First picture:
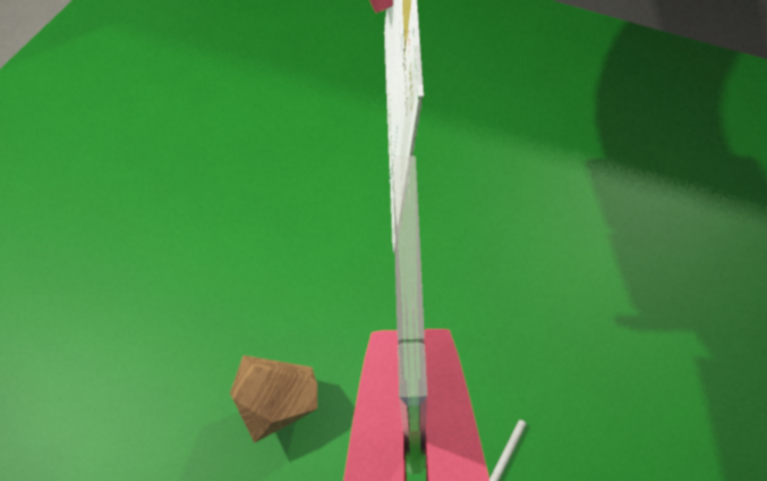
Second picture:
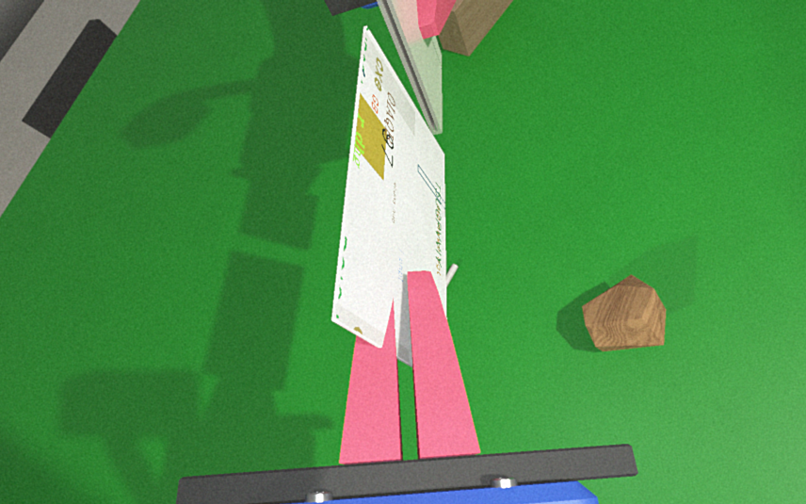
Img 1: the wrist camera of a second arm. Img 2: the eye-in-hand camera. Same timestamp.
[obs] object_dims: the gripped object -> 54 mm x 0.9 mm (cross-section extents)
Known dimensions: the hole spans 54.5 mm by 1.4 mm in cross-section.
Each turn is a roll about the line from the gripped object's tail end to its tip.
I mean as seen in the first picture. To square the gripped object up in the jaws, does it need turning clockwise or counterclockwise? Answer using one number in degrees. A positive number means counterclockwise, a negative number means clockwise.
26
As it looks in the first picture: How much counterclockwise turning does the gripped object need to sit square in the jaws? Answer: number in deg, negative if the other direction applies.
26
